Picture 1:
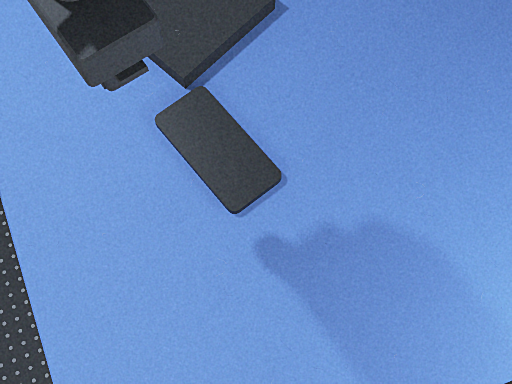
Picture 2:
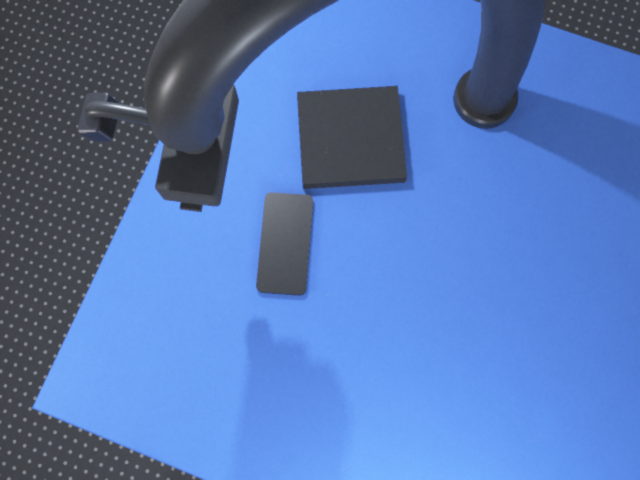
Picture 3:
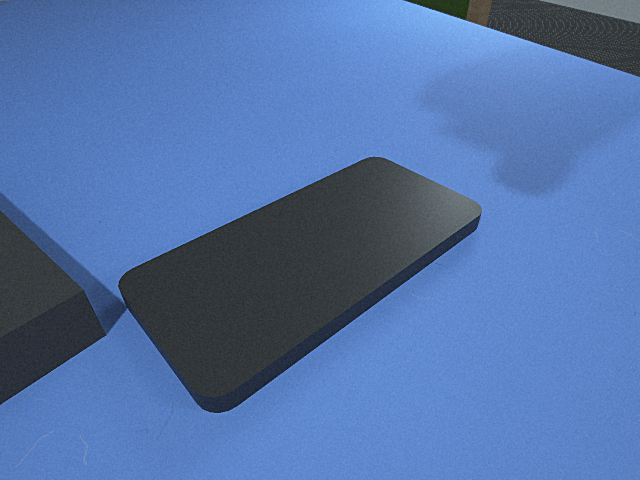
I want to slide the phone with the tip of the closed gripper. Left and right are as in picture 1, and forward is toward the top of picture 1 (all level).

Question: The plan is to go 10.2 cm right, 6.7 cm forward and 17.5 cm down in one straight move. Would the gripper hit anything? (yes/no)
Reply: no
